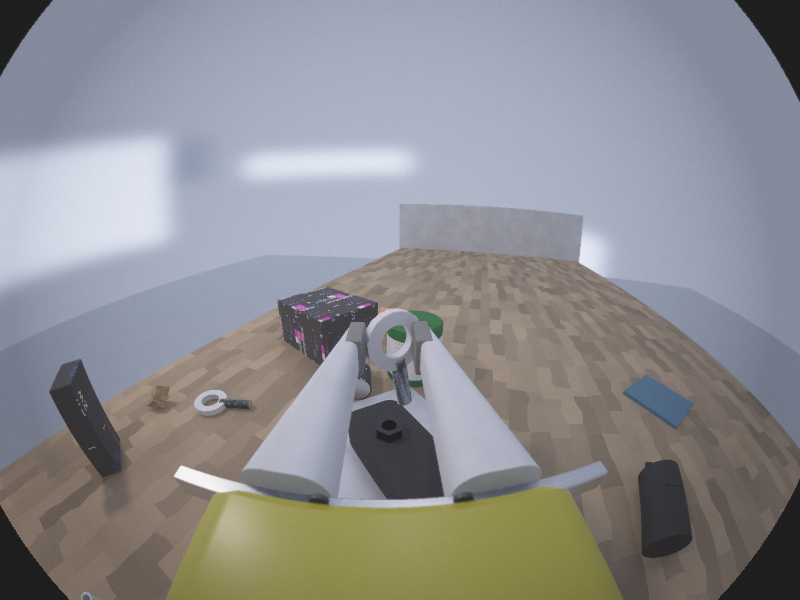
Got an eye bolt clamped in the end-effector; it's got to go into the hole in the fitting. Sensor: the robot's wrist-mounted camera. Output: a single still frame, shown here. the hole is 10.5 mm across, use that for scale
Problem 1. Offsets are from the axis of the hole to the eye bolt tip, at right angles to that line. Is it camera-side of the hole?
No.
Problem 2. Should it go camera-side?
Yes.
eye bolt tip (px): (404, 401)
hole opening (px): (389, 425)
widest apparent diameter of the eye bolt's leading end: 15 px
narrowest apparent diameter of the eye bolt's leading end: 9 px
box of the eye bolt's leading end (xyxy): [397, 396, 411, 405]
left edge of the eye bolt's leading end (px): (397, 401)
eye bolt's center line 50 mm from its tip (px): (393, 334)
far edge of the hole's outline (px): (389, 420)
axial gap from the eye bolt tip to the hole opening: 17 mm
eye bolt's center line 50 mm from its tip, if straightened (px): (405, 333)
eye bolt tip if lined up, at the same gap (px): (388, 406)
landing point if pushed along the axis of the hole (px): (404, 419)
